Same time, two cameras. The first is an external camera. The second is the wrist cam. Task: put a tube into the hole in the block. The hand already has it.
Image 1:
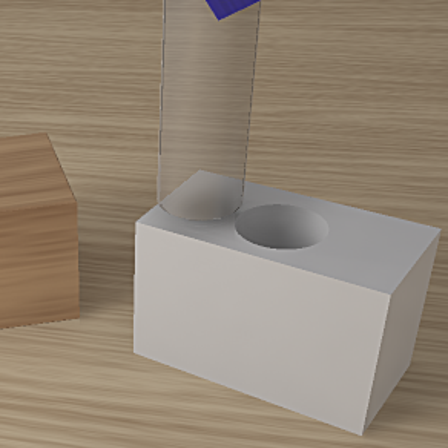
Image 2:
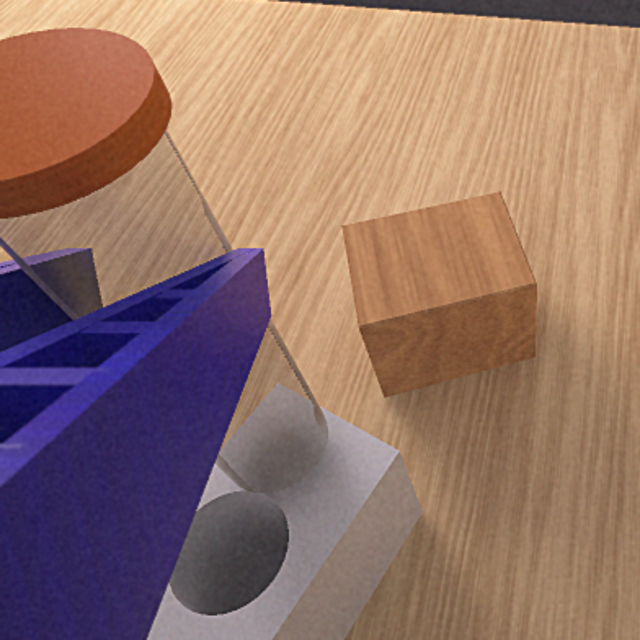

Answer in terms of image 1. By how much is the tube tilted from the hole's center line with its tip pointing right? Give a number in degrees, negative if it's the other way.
0
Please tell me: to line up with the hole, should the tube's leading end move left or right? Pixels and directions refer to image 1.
Right
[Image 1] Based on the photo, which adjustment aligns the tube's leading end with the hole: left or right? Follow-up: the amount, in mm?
Right, 23.7 mm
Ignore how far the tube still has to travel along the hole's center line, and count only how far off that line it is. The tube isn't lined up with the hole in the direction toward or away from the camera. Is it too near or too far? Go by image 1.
Too far
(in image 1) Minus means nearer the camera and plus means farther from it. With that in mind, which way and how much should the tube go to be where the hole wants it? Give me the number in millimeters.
-4.6 mm
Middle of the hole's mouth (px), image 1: (281, 226)
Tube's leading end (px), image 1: (199, 202)
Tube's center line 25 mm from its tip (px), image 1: (204, 121)
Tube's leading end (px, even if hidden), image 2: (277, 443)
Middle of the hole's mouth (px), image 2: (229, 549)
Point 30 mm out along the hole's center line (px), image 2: (173, 506)
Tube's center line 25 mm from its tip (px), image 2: (243, 396)
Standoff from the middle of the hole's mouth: 3.9 mm
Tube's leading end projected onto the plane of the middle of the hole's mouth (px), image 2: (282, 449)
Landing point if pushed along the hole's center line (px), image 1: (198, 213)
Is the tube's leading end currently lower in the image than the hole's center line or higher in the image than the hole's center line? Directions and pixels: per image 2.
Higher
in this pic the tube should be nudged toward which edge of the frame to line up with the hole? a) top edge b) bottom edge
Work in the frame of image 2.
b
